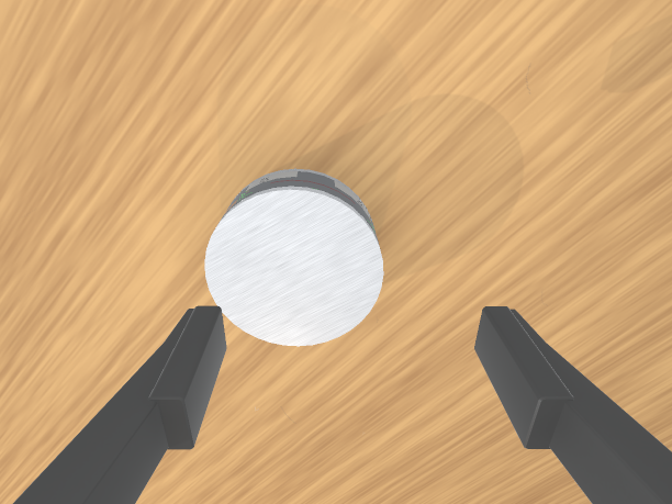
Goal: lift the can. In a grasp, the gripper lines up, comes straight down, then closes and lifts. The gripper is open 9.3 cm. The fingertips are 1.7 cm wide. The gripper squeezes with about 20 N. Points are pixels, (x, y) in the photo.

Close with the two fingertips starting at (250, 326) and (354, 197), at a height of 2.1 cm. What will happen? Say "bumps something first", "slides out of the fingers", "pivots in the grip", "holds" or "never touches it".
holds
